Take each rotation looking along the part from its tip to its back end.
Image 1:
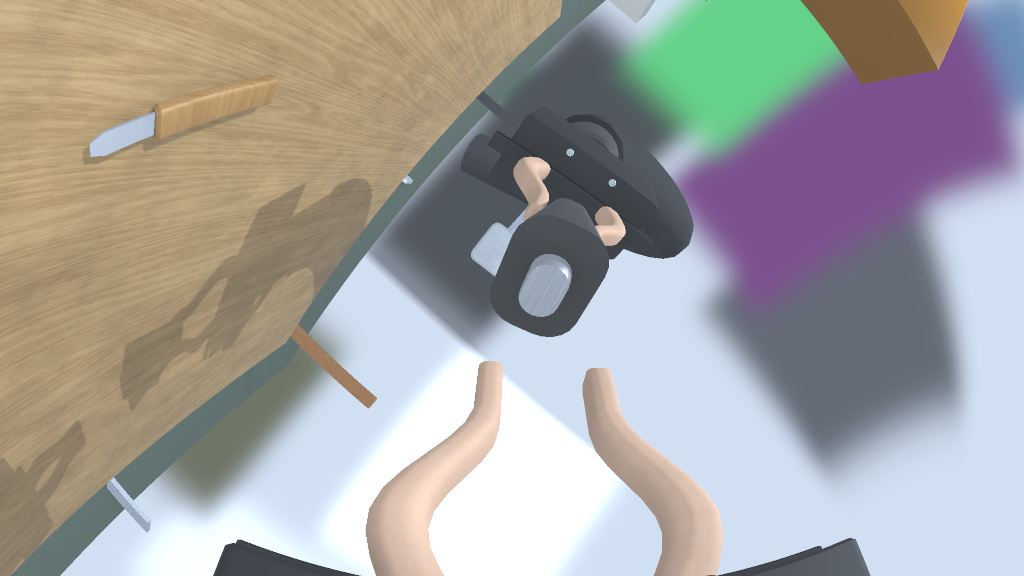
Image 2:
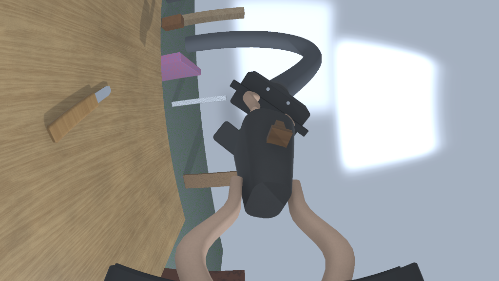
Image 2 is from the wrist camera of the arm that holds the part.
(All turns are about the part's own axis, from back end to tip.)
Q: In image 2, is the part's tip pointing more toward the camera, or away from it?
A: away
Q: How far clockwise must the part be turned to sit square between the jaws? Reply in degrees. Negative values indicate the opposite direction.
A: +11
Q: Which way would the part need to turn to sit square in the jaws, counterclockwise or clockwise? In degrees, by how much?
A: clockwise, 11°
